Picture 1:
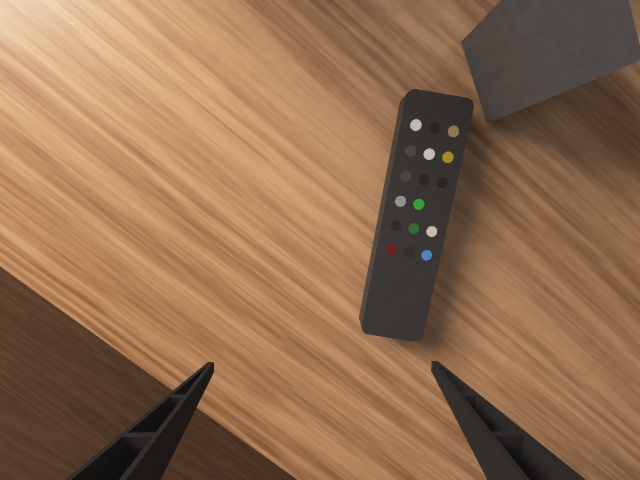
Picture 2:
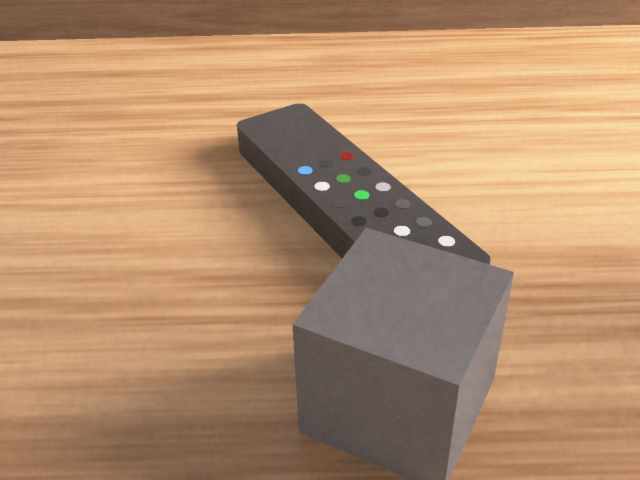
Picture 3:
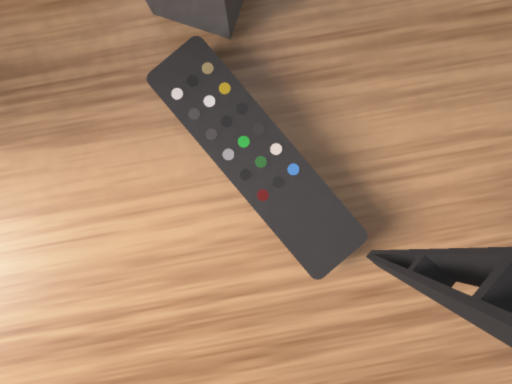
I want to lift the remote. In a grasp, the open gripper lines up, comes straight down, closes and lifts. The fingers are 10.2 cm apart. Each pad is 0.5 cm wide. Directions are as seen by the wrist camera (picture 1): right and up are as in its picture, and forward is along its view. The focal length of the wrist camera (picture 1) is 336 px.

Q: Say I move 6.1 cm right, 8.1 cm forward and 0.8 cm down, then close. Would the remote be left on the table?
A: Yes

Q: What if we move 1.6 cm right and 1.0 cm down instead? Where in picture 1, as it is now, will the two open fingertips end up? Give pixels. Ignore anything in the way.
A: (247, 387) and (464, 386)

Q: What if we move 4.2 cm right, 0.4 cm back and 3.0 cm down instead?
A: (302, 437) and (526, 436)
